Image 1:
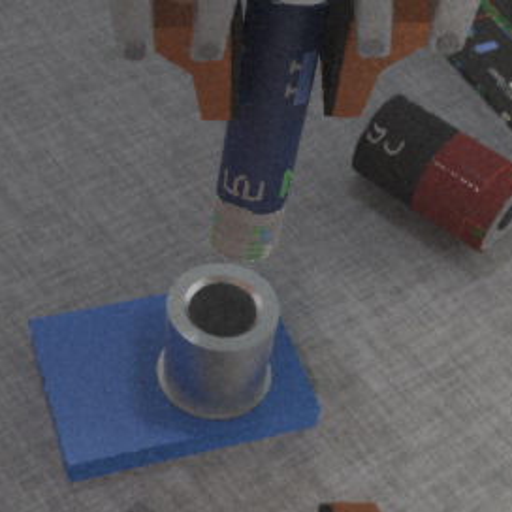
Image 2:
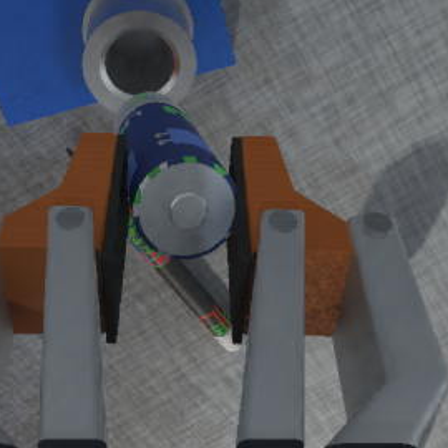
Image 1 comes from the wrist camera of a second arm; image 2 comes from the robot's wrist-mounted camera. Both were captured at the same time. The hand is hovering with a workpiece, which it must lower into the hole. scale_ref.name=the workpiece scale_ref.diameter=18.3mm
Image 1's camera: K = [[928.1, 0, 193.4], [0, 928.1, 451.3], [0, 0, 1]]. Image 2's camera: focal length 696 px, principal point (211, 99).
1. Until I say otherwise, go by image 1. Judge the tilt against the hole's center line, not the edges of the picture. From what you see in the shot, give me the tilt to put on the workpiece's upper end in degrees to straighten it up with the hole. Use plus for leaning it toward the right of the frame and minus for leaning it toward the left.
-2°
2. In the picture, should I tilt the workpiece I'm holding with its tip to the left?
No
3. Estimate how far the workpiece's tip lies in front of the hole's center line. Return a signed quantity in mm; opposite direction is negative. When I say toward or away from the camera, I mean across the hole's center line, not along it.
+4
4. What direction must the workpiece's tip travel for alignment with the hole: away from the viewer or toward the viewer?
Away
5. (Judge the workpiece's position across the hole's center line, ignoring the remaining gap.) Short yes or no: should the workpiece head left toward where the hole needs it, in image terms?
Yes
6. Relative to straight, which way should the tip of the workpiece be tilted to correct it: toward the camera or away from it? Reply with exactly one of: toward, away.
away
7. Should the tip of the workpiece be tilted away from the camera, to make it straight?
Yes
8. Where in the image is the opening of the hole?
(223, 305)
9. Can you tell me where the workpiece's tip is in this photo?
(242, 242)
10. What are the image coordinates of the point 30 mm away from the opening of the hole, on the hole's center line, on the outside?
(233, 234)
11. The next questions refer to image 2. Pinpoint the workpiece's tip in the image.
(150, 126)
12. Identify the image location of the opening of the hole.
(139, 65)
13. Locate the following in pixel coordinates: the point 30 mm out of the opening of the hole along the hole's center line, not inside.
(141, 106)
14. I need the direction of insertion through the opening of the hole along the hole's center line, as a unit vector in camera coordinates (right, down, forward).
[-0.11, -0.40, 0.91]
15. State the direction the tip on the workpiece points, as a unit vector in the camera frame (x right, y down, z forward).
[-0.18, -0.18, 0.97]
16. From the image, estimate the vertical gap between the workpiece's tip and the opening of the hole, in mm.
32 mm
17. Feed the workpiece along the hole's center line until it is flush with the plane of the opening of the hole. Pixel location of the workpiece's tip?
(147, 80)
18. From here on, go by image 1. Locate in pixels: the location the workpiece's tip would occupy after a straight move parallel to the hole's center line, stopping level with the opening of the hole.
(230, 318)
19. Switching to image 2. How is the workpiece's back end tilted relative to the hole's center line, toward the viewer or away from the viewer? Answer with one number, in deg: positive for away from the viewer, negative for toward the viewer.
-13
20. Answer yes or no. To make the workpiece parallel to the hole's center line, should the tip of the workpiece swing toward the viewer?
Yes
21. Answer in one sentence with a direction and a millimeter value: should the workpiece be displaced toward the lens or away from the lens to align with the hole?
It should be displaced 5 mm toward the lens.
